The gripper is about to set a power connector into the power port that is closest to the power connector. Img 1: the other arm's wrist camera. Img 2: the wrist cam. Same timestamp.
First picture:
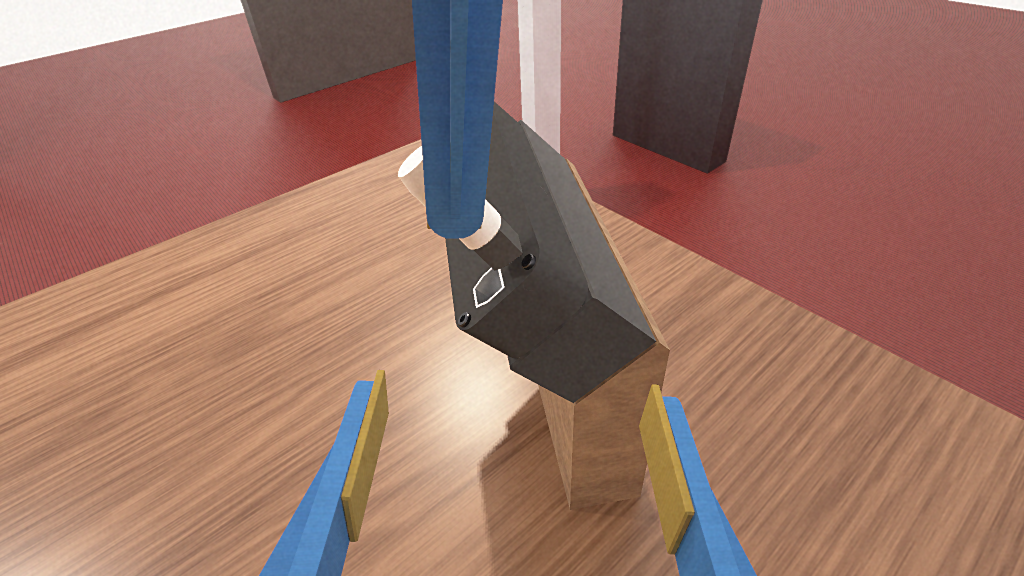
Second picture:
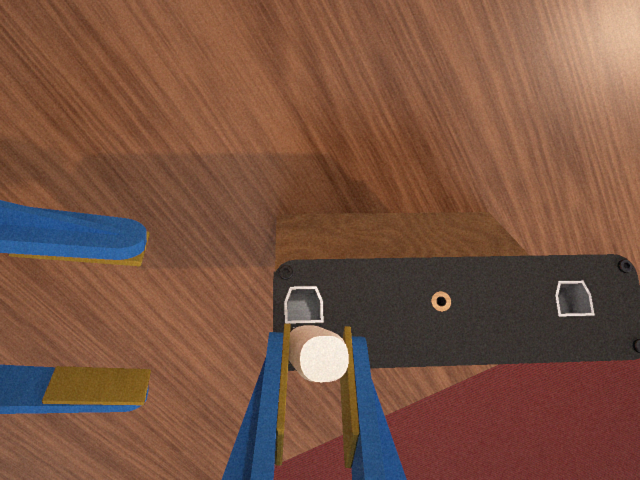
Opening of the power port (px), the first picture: (487, 286)
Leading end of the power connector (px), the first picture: (507, 254)
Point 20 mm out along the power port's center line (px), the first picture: (446, 260)
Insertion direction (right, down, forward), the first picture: [0.70, 0.46, 0.55]
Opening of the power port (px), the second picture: (303, 304)
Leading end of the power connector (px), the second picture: (303, 343)
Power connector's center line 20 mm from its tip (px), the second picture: (310, 348)
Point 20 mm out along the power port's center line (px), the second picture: (305, 298)
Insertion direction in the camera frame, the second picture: [-0.06, 0.24, 0.97]
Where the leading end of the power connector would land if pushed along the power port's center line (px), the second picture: (303, 343)
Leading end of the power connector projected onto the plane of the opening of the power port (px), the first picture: (517, 260)

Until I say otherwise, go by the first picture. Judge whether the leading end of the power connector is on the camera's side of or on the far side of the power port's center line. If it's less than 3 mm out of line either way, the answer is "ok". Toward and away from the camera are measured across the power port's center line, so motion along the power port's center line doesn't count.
Camera's side

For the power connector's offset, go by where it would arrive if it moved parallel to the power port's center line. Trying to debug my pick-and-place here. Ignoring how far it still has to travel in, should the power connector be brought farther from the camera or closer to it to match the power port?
Farther

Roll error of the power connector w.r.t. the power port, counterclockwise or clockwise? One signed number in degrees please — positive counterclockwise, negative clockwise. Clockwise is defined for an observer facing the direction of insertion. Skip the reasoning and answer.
+1

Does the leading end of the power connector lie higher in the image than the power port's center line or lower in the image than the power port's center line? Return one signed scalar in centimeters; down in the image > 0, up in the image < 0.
-1.37

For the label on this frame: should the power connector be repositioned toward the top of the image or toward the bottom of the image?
Bottom

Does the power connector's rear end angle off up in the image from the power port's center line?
Yes

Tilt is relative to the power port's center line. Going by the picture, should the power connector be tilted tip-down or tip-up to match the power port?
tip-up

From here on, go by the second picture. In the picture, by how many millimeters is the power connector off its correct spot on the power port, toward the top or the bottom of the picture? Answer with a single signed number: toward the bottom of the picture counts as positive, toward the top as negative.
+15.5 mm
